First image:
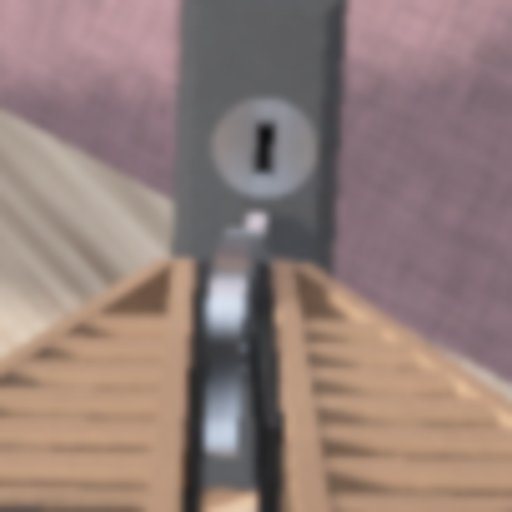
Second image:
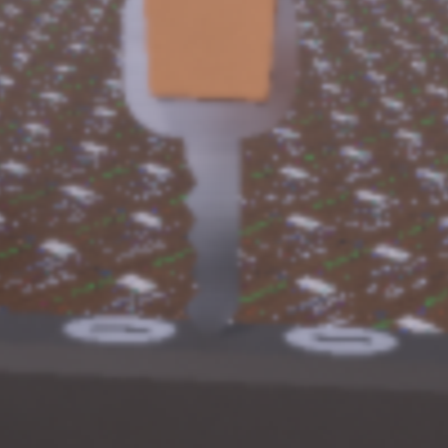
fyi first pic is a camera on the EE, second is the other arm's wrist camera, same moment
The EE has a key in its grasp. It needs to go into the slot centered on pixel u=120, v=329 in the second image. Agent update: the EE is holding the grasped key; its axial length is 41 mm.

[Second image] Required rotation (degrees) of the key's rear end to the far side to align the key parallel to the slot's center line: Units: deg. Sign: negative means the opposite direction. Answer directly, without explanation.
0
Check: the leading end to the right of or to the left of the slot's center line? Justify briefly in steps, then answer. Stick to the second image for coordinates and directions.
Leading end at (210, 332), slot at (120, 329)
Gap along the axis ≈ 0.2 mm
Pushed straight in, it lands at (210, 334)
Its miss has a component of 90.3 px right
Scale that way ≈ 9.04 px/mm
Offset = 90.3 / 9.04 = 10.0 mm
Answer: Right
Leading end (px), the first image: (257, 228)
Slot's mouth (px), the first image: (264, 148)
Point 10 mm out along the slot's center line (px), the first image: (258, 176)
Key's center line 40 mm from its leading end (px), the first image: (222, 378)
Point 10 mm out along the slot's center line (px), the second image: (123, 241)
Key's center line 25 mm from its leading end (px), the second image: (210, 109)
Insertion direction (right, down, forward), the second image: [-0.04, 1.00, 0.06]
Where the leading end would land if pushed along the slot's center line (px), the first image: (258, 227)
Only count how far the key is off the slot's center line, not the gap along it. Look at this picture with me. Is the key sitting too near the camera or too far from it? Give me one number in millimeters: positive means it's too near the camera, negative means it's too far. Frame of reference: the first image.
-10.0 mm
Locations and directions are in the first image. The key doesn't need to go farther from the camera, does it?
No, it doesn't.
